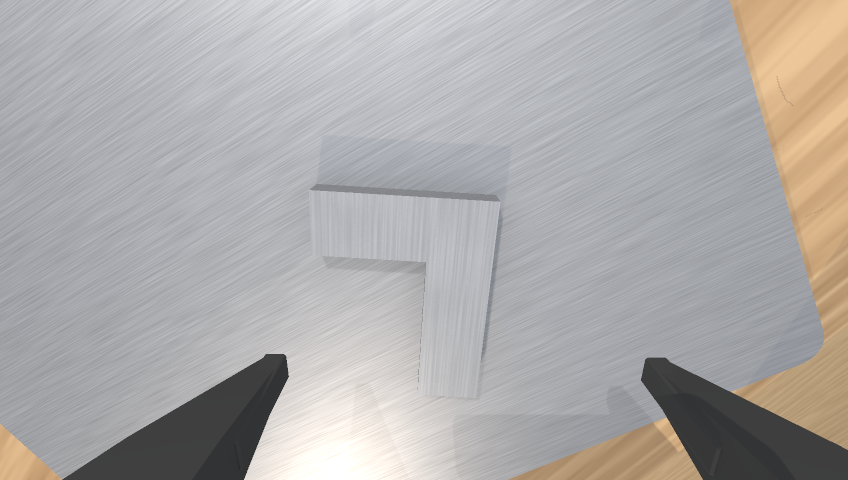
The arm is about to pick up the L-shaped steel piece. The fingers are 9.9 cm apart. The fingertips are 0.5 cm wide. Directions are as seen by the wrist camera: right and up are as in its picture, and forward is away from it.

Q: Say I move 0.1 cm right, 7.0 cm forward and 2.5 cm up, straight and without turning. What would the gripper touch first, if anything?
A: The table
